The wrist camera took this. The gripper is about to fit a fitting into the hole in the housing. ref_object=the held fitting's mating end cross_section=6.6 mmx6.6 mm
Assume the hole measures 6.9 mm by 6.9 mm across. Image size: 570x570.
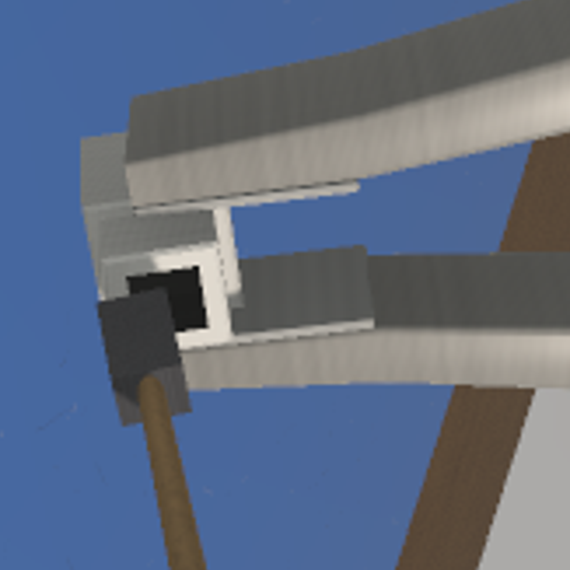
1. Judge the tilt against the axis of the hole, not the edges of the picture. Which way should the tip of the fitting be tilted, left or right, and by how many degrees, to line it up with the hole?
Right, 6 degrees
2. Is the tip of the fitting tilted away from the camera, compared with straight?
No
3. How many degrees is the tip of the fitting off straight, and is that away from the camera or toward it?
15°, toward the camera
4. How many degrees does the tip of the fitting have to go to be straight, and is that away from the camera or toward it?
15°, away from the camera
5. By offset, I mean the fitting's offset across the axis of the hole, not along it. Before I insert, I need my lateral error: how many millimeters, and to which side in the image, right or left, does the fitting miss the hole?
3 mm, left
